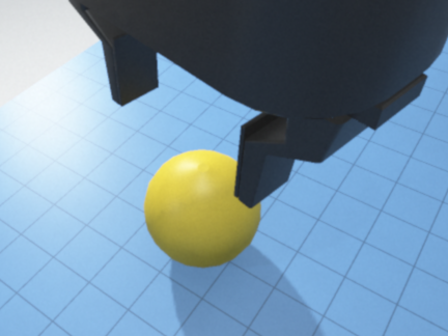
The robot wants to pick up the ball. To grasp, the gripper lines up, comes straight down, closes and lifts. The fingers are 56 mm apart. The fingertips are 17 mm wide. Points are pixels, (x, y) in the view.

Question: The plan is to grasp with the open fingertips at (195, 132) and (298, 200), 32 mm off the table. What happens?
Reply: It slips out as the fingers close.
